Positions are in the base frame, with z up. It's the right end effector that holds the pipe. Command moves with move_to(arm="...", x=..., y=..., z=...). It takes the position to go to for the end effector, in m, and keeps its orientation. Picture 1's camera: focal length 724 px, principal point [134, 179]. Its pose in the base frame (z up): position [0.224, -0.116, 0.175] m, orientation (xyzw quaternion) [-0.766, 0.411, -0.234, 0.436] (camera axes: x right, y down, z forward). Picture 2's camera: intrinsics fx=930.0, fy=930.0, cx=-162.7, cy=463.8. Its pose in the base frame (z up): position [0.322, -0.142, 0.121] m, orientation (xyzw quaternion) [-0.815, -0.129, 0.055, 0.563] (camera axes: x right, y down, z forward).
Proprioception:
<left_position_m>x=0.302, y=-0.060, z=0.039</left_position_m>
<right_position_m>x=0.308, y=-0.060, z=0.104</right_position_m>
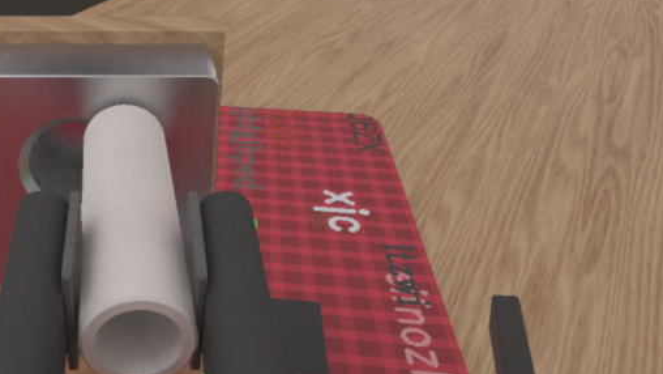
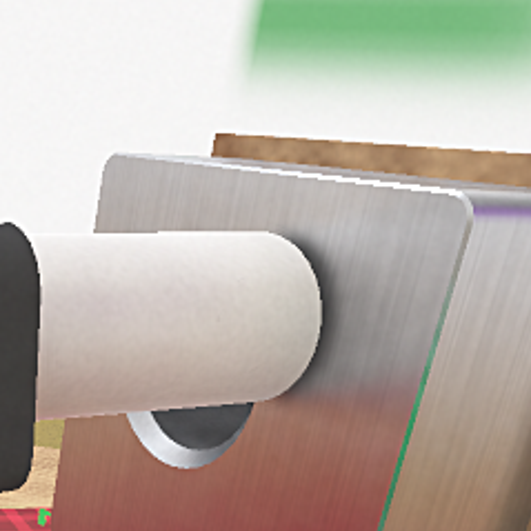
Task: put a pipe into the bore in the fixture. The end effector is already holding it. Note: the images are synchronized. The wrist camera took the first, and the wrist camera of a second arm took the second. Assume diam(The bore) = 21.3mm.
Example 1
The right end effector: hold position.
move_to(arm="right", x=0.308, y=-0.060, z=0.104)

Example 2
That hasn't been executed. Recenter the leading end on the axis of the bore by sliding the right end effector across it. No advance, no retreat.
move_to(arm="right", x=0.302, y=-0.051, z=0.096)
